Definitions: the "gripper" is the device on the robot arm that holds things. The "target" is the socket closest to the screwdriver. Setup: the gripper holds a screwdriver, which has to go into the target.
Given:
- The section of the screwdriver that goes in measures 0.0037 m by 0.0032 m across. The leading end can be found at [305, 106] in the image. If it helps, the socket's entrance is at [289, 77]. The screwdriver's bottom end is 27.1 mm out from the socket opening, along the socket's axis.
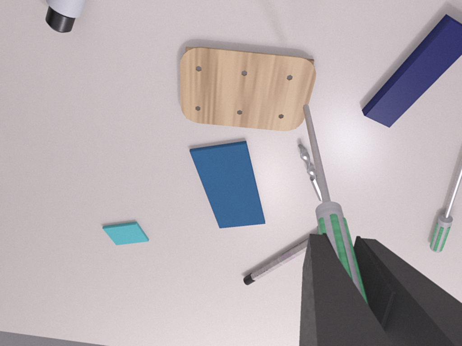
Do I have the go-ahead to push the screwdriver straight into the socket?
Not yet. Move the screwdriver 6 mm left and 7 mm to the near side. Then push it straight in.
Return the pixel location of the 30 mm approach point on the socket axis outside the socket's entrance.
[293, 101]
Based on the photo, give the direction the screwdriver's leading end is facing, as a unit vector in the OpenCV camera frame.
[0.04, -0.69, 0.73]
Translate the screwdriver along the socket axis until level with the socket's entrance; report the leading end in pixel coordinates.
[300, 84]
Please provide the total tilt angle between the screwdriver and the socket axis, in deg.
0°
